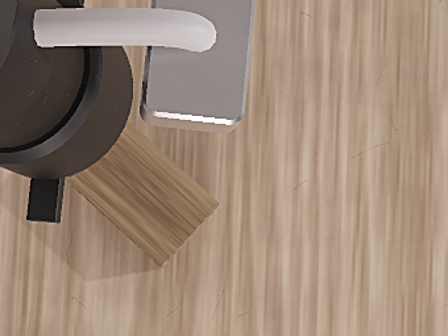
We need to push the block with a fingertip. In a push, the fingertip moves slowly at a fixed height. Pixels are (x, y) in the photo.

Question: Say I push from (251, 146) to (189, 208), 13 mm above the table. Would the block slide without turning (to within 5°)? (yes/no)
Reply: no
